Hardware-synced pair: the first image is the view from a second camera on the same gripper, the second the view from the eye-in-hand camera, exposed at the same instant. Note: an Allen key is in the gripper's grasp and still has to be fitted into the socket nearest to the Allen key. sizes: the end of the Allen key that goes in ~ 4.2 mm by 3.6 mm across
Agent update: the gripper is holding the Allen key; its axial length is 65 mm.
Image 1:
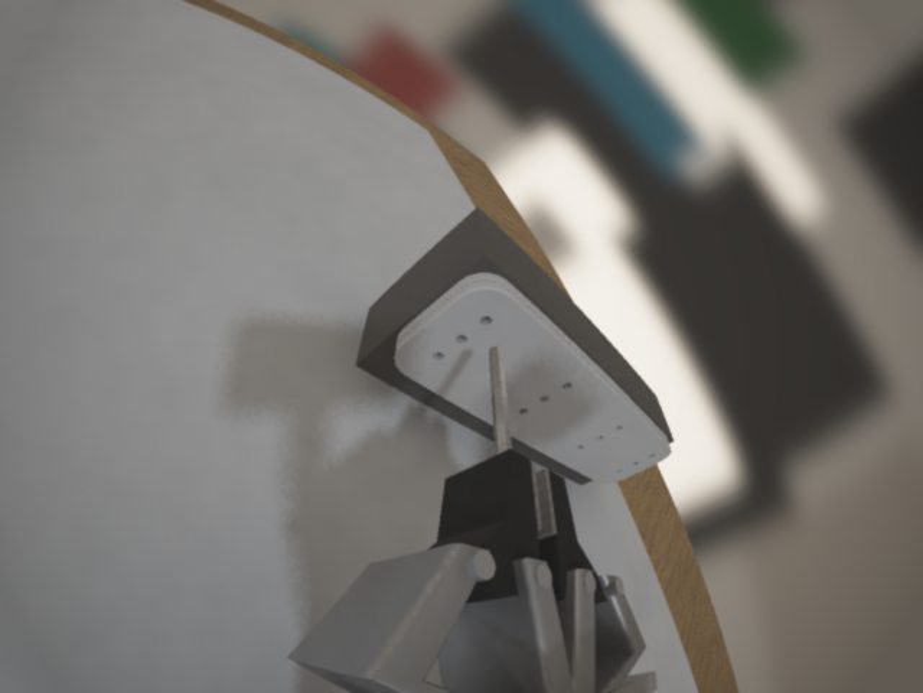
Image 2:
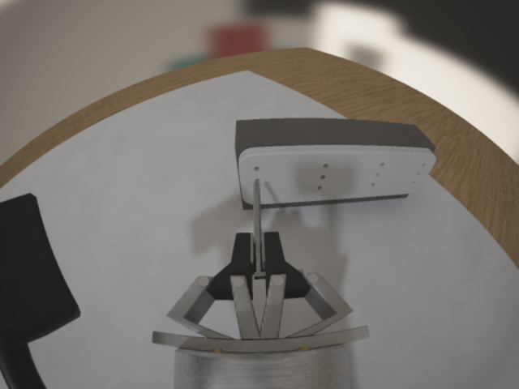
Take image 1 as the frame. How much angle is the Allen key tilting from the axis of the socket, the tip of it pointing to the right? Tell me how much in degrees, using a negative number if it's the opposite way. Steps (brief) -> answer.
Tip at x=495, y=350
30 mm back along its center line: x=502, y=432
If it were straight, that would be at x=504, y=433
The difference has a component of 2.3 px to the left
At about 3.93 px/mm, that's 2.3 / 3.93 = 0.6 mm
Its rear end leans asin(0.6 / 30) = 1° that way, so its tip points to the right
=> 1
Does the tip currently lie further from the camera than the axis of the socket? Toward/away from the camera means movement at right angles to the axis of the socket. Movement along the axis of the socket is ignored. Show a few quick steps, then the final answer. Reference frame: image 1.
Image 1: tip at x=495, y=350, socket at x=485, y=321
Image 2: tip at x=256, y=183, socket at x=257, y=169
Let g be the gap along the axis, d the offset away from image 1's camera, and s the offset to the right in image 1
s ≈ 1.9 mm
In image 1 it looks 9.2 mm out along the axis: 0.66 g + 0.75 d - 0.01 s = 9.2
In image 2 it looks -1.1 mm across the axis (right is positive): 0.78 d + 0.62 s = -1.1
Solving: g = 17.3 mm, d = -2.9 mm
=> No
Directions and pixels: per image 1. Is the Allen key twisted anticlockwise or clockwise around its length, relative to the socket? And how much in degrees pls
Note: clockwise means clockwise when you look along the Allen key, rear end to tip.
Hard to tell from this view: somewhere between 18° clockwise and 19° anticlockwise. A closer look or another angle would help.
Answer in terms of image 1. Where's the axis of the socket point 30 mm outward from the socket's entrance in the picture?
x=493, y=389
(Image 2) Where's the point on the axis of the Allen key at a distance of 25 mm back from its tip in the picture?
x=257, y=213
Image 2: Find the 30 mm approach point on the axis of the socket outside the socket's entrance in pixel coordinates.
x=259, y=200
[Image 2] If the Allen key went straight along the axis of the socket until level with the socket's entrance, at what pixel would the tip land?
x=255, y=165
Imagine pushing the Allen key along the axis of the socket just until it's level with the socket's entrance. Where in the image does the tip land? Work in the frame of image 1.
x=490, y=313
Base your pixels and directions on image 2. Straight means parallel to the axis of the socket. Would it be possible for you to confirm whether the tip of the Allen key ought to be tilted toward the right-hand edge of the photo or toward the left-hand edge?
It ought to be tilted toward the left-hand edge.
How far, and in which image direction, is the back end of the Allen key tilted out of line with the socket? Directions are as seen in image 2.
2° to the left
